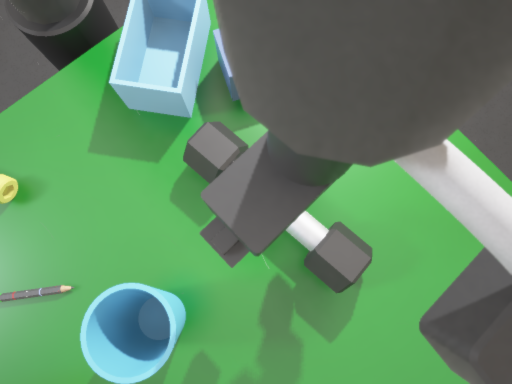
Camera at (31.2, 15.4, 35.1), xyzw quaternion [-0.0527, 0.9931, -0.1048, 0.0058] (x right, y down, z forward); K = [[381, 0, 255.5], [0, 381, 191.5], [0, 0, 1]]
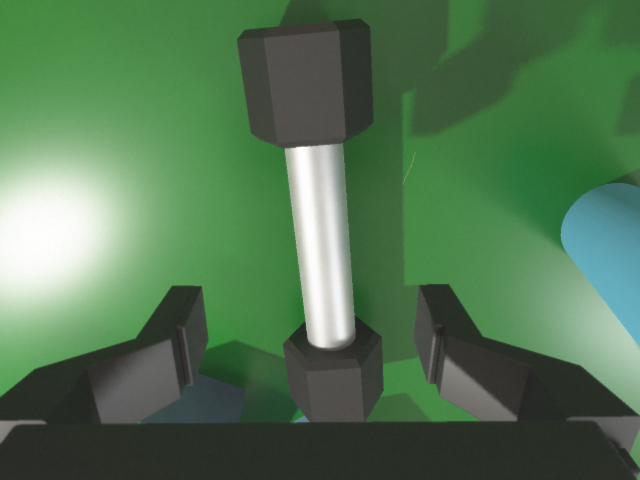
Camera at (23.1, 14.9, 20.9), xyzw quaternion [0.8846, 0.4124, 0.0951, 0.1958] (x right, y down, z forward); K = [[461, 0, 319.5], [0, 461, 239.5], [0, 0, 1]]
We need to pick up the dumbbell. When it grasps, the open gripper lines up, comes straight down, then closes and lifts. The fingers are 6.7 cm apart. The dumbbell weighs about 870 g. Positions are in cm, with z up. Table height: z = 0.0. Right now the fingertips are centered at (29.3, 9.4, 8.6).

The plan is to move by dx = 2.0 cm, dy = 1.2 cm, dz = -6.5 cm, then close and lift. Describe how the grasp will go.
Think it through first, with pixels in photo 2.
Open fingertips: (288, 245) and (435, 245)
Their height above the table: 2.1 cm
Way in: clear.
The fingers overlap it by 1.3 cm from their tips.
Width at the pads: 2.4 cm
Once gripped, the pads press on it head-on.
Weight: about 870 g
Center of mass: (323, 245), 0.1 cm horizontally from the middle of where it's gripped
The pads can hold that.
Answer: It's held firmly, and lifts cleanly.

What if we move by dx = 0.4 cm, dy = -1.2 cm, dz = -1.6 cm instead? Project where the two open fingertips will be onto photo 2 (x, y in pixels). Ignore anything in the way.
(199, 312) and (385, 311)

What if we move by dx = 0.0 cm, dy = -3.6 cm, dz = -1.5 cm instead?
(146, 343) and (327, 341)

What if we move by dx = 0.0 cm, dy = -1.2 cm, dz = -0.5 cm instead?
(183, 324) and (383, 323)

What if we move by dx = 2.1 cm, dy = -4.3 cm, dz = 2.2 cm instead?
(142, 468) and (354, 467)

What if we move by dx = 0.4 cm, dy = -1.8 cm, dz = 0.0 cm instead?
(176, 350) and (378, 349)

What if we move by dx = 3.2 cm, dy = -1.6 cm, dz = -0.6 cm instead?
(243, 384) and (427, 383)

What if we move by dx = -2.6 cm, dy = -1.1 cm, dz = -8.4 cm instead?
(188, 188) and (330, 187)

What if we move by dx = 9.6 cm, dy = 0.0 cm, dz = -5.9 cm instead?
(369, 368) and (502, 368)
